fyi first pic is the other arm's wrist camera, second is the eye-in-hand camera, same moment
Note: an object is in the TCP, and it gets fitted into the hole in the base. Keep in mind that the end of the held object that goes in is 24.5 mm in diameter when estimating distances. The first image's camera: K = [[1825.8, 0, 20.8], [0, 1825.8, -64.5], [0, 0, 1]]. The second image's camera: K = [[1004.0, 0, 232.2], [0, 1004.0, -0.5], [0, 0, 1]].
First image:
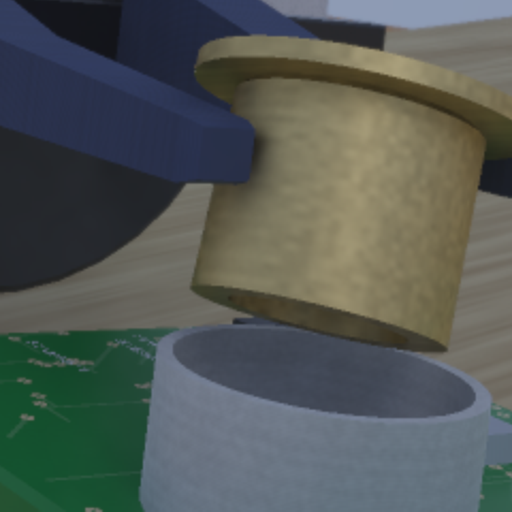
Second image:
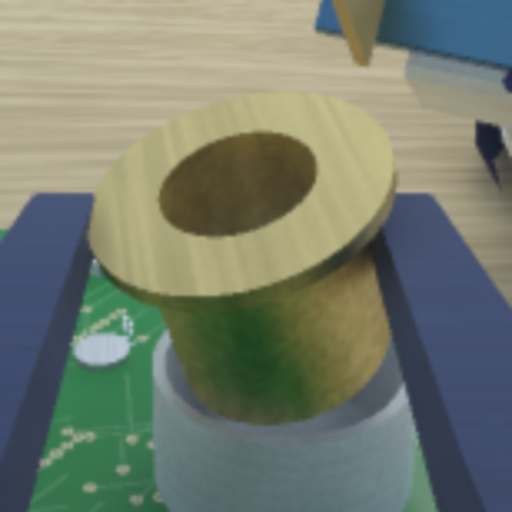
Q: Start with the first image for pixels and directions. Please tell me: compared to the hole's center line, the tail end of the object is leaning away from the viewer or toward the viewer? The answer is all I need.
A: away

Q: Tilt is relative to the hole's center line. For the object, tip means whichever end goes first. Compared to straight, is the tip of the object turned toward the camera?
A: Yes

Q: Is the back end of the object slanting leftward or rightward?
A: It slants rightward.

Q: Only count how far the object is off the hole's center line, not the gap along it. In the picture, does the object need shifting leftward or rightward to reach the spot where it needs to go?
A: It needs shifting rightward.

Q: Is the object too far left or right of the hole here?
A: left
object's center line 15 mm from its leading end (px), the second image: (254, 236)
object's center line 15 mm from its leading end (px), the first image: (348, 166)
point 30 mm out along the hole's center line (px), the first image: (361, 52)

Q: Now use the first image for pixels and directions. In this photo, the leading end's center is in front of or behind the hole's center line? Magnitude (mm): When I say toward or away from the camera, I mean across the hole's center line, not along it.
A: 1.7 mm behind
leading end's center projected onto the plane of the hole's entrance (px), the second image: (284, 368)
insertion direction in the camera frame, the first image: [-0.11, 0.99, 0.04]
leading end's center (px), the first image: (317, 319)
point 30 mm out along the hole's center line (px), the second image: (287, 117)
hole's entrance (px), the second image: (283, 358)
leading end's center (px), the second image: (284, 335)
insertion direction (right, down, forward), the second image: [0.00, 0.97, 0.23]
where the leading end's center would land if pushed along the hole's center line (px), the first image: (311, 363)
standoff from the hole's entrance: 4.2 mm
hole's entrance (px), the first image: (322, 369)

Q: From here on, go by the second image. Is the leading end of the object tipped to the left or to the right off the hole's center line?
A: right

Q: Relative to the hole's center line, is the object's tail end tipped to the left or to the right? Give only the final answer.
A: left
